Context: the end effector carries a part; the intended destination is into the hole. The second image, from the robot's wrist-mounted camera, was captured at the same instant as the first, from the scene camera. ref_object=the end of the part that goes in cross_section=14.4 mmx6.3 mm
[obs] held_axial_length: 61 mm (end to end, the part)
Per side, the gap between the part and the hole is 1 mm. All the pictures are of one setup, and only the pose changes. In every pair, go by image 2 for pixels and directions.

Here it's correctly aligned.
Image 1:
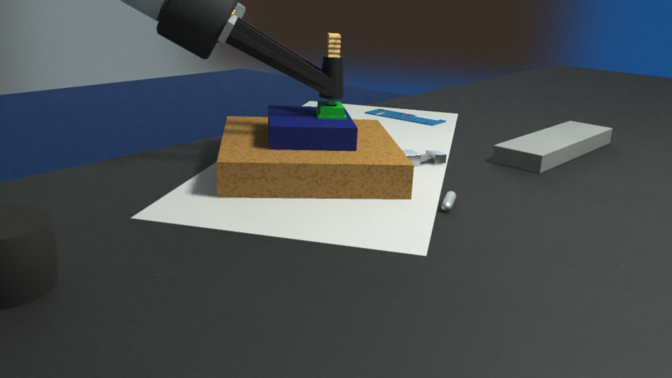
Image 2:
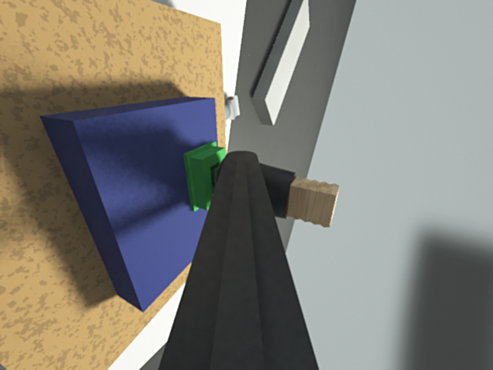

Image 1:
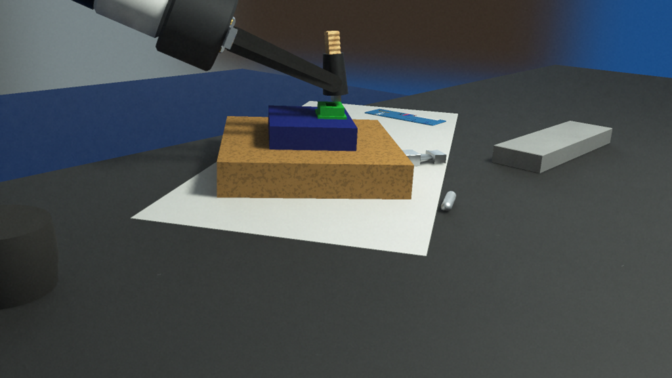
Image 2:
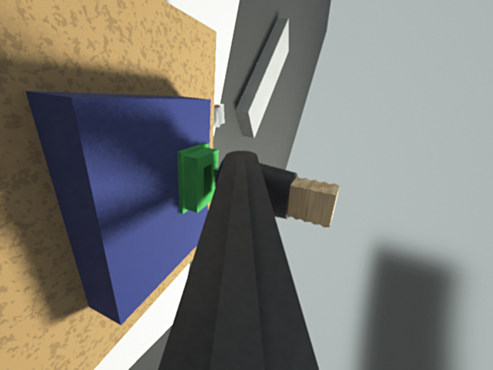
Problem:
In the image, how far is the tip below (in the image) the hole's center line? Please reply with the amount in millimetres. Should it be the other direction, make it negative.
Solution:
-2.0
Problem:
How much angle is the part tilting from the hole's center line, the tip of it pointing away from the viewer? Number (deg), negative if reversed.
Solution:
6.8
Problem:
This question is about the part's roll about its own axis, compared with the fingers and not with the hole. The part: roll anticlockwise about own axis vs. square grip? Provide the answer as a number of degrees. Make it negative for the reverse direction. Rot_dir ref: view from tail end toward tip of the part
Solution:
0.0
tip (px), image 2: (217, 179)
